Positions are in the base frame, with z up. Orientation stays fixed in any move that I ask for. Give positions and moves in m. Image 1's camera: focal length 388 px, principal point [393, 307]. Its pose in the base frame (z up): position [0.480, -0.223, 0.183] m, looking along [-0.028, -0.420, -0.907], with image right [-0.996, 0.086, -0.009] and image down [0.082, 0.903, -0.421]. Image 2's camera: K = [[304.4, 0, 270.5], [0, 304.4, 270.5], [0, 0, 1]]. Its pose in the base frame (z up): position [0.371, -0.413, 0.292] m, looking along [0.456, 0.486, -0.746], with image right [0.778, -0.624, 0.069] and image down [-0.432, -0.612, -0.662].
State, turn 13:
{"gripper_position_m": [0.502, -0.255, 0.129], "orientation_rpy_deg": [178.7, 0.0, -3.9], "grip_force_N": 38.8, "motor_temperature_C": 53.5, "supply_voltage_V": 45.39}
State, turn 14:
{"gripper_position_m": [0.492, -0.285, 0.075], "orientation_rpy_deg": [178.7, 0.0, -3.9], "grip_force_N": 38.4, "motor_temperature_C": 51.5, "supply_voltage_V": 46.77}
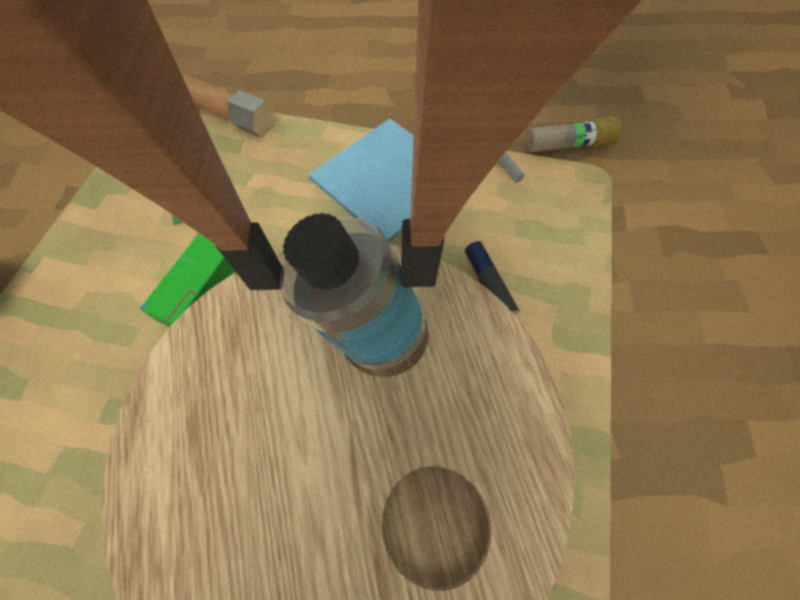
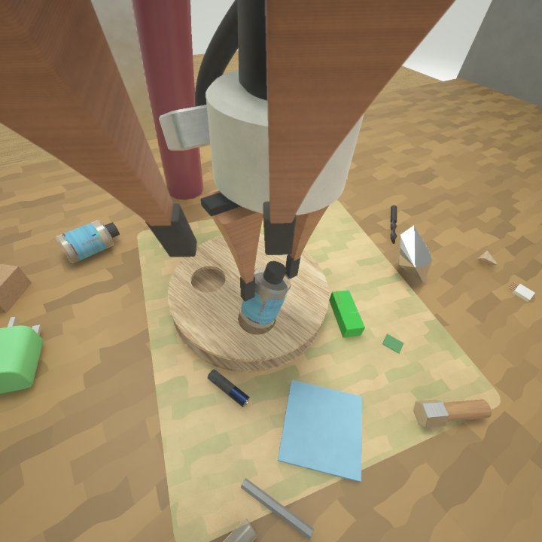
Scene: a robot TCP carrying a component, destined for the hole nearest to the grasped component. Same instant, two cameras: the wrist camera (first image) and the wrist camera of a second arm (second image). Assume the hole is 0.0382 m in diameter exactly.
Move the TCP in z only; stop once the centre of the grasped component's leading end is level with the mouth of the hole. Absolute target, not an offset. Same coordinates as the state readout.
[0.492, -0.285, 0.070]
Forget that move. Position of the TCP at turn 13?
[0.502, -0.255, 0.129]
